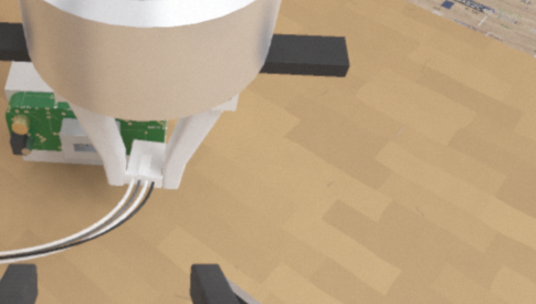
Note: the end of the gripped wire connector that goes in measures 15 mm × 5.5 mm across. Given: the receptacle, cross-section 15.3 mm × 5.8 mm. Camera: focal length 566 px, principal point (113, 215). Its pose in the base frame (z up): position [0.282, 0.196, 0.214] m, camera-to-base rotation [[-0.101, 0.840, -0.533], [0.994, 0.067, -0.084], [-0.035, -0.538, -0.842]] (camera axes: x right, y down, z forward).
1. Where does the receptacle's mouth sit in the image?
(89, 148)
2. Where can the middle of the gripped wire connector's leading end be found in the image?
(149, 145)
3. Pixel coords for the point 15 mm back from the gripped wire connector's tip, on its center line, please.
(145, 168)
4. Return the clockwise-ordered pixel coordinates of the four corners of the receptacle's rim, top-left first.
(73, 143), (105, 145), (106, 153), (74, 151)
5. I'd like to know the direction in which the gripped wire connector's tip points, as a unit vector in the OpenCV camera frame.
[0.17, -0.76, 0.62]
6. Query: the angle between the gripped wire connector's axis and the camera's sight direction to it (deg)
44
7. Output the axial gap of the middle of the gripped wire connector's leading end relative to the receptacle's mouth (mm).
0.9
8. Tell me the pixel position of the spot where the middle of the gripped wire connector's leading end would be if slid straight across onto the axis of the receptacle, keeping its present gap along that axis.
(89, 149)
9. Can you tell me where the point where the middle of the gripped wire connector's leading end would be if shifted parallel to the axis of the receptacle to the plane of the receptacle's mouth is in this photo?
(149, 143)
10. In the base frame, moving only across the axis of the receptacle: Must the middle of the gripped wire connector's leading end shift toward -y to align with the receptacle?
Yes
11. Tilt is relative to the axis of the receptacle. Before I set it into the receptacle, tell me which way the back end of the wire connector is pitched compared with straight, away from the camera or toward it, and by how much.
Toward the camera by 6°
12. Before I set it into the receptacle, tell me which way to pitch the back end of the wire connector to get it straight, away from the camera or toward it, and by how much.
Away from the camera by 6°
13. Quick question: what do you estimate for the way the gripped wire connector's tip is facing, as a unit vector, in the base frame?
[-0.99, 0.07, -0.12]
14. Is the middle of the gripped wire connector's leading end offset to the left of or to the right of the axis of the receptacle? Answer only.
Right
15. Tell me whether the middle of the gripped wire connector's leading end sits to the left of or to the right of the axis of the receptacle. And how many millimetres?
27.8 mm right
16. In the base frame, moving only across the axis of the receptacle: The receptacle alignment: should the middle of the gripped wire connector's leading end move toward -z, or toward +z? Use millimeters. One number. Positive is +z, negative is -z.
-5.7
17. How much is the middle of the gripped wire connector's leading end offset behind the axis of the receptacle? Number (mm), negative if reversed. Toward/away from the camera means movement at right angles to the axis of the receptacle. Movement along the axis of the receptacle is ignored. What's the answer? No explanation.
-8.7
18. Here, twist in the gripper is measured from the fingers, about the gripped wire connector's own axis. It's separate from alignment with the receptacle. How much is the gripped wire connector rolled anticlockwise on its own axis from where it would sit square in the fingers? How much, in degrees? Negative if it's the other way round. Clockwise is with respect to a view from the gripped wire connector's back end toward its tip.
-1
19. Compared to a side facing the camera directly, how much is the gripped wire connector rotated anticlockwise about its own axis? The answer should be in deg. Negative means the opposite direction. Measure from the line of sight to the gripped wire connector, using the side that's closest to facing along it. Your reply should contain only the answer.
5
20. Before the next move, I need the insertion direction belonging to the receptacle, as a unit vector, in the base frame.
[-1.00, 0.00, 0.00]
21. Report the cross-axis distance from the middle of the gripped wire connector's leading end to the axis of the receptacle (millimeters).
29.1
